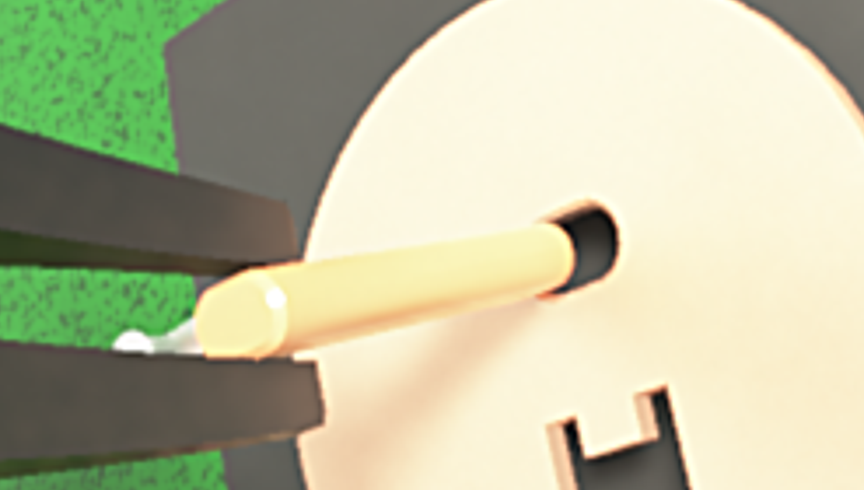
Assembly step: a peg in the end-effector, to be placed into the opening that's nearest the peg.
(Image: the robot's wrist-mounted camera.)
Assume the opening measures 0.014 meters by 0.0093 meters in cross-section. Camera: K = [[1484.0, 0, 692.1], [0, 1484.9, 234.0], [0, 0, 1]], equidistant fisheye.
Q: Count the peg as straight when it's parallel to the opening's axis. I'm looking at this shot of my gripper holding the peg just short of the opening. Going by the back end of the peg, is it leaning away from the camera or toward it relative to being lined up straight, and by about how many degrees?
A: Toward the camera, 6.7°
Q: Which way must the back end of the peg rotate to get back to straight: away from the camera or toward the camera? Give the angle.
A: Away from the camera, 6.7°
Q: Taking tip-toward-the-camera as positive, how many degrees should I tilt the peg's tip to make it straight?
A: 6.7 degrees
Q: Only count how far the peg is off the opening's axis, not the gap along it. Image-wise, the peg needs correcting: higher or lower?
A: Higher
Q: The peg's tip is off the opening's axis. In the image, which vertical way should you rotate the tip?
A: Down
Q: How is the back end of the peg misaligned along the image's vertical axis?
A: Tilted down
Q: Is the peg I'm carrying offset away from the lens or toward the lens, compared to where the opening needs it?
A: It's offset away from the lens.
